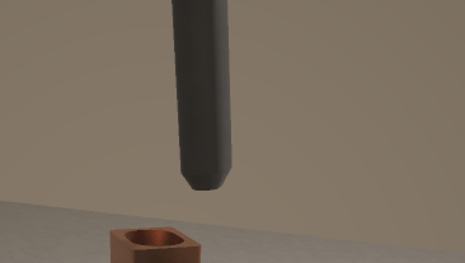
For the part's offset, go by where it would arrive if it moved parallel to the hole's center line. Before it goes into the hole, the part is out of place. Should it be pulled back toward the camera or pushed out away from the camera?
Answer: Pulled back

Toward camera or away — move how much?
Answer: 3.9 mm toward the camera.

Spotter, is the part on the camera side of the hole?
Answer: No

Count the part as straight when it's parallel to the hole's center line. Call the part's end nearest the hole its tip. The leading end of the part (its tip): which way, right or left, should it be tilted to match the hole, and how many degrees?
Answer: Left, 4°

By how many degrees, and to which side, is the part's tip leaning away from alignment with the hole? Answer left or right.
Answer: 4 degrees, right

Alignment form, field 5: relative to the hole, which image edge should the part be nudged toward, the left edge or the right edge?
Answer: Left edge
